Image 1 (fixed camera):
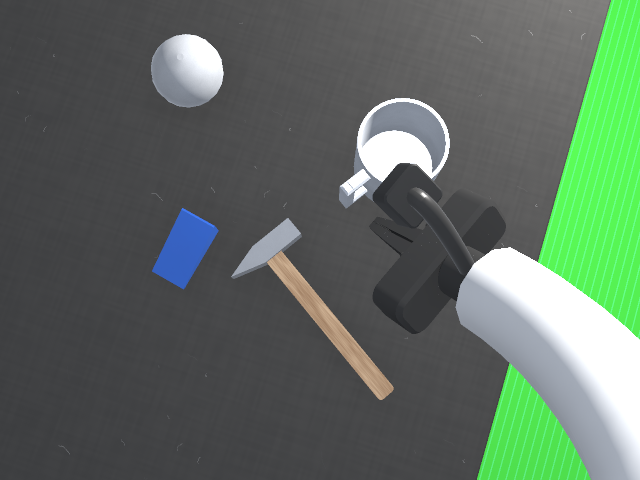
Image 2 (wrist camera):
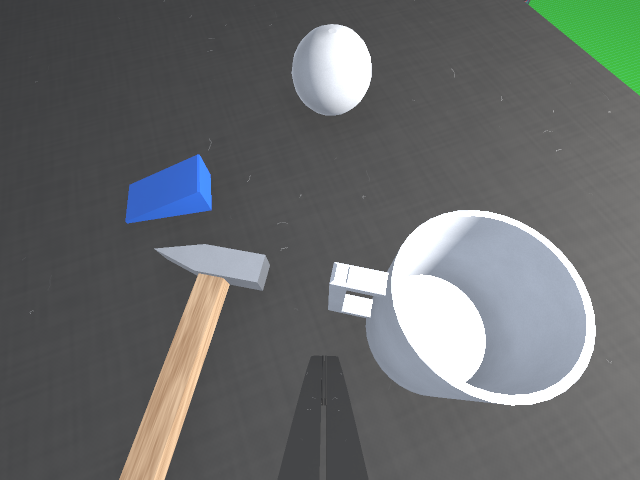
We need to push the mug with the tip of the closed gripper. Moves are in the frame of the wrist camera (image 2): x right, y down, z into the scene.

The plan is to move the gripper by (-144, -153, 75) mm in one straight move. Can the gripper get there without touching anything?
Yes
